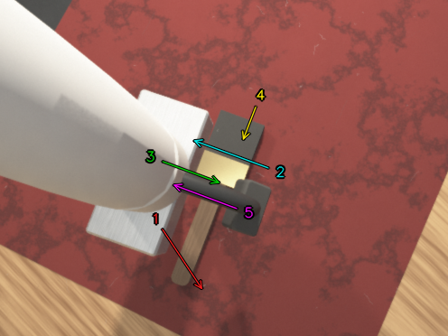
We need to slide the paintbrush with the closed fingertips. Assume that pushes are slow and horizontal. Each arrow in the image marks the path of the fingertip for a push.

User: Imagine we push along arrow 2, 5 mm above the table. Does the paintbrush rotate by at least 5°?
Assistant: Yes.
